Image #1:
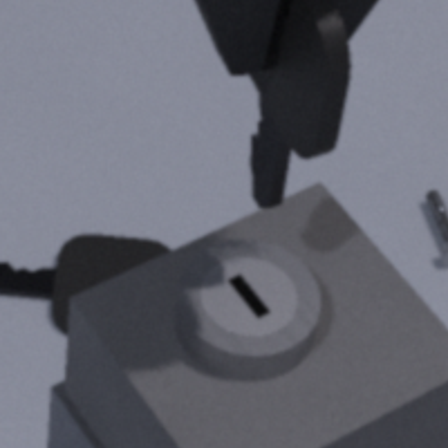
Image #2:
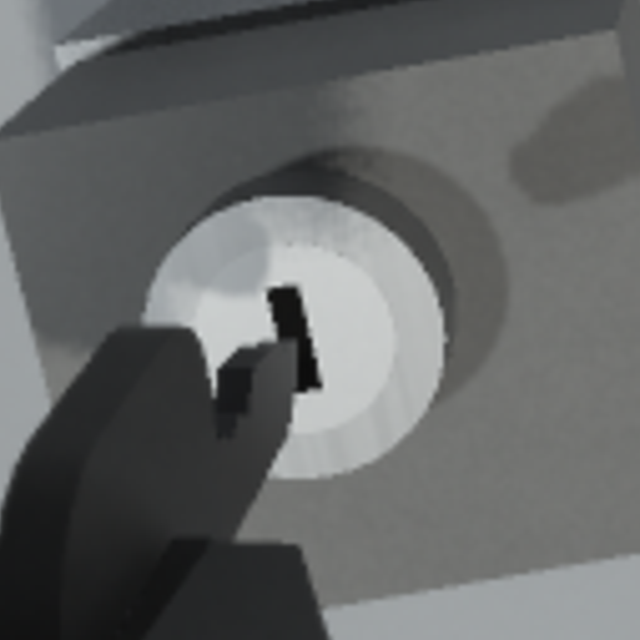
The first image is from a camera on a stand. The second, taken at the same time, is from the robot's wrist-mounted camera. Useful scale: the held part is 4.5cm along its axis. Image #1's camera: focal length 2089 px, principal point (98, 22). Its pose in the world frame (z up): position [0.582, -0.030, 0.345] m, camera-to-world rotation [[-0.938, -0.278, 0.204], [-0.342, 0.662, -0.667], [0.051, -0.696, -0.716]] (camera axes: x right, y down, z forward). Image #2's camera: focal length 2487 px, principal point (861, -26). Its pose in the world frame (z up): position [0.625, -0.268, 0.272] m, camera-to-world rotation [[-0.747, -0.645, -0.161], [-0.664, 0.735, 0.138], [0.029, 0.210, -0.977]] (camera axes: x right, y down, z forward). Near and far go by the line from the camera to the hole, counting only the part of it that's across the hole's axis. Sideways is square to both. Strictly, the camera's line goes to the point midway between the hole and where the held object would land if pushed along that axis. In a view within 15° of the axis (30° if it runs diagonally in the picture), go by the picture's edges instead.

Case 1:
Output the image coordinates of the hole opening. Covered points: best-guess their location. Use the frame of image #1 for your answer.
(248, 296)

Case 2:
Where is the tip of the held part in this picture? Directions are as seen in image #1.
(261, 199)

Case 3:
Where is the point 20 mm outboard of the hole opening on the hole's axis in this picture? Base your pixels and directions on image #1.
(264, 203)

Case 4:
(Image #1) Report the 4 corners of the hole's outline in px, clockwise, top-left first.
(226, 280), (240, 273), (271, 312), (257, 318)

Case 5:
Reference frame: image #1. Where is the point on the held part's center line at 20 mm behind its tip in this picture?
(277, 104)

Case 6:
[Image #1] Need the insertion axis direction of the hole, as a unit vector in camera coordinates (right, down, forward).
[-0.05, 0.70, 0.72]

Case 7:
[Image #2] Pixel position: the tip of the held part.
(280, 355)

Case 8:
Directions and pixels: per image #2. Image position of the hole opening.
(294, 339)

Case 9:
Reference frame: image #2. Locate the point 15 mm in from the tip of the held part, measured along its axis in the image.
(217, 466)

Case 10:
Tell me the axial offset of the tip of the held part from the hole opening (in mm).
14.9

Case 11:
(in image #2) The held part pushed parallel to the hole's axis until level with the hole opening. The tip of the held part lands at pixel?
(325, 274)

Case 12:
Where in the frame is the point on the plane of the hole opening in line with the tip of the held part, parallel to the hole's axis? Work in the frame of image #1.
(250, 267)

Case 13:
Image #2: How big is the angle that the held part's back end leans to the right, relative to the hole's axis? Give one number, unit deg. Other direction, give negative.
0

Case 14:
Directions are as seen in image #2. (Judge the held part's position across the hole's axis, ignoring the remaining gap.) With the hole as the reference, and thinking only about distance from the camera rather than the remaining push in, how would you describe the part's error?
Closer to the camera than the target

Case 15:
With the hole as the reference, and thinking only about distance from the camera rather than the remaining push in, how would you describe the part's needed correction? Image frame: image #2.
Further from the camera

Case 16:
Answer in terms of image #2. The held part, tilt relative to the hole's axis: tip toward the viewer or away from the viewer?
toward

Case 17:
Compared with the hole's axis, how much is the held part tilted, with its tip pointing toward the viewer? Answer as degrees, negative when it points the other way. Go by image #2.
3

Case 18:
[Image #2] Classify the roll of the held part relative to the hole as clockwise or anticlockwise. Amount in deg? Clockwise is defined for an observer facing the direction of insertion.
10° clockwise

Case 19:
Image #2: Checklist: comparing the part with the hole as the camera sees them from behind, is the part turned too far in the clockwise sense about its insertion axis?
Yes
